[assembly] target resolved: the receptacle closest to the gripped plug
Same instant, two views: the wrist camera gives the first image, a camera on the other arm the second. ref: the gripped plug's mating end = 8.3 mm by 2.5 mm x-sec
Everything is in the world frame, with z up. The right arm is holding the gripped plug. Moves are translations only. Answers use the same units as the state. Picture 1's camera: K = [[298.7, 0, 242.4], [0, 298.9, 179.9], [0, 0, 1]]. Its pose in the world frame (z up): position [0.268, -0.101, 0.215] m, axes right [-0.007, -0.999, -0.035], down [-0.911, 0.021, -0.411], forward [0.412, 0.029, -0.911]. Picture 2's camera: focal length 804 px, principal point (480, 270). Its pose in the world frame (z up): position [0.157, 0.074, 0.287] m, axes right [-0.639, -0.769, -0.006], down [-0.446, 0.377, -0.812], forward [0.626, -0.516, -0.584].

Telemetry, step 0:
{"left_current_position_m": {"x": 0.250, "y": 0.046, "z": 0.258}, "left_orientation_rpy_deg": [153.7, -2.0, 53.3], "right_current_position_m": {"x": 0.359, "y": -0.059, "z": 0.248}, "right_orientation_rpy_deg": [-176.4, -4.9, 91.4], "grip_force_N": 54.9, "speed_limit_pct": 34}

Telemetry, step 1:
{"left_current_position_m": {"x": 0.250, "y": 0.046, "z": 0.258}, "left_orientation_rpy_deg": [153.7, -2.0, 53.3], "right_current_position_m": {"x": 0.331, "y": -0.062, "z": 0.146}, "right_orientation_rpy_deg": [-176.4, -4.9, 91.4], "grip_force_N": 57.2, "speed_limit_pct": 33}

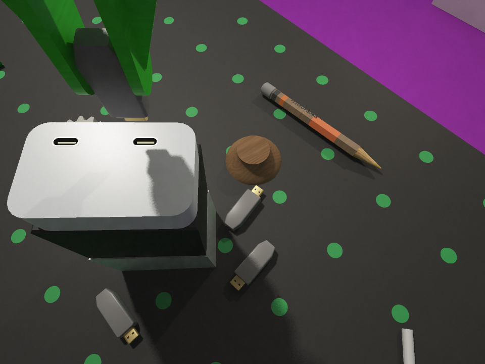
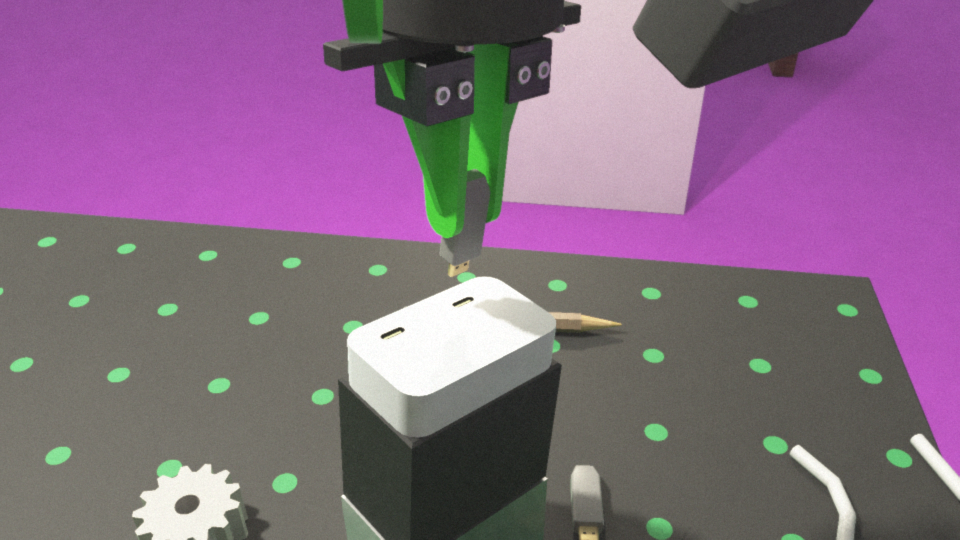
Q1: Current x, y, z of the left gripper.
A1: {"x": 0.250, "y": 0.046, "z": 0.258}

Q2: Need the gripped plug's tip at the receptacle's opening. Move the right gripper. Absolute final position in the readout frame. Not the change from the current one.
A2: {"x": 0.328, "y": -0.062, "z": 0.135}

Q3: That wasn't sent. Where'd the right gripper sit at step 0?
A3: {"x": 0.359, "y": -0.059, "z": 0.248}

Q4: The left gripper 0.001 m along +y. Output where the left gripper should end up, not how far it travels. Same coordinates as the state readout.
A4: {"x": 0.250, "y": 0.047, "z": 0.258}

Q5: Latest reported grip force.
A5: 57.2 N
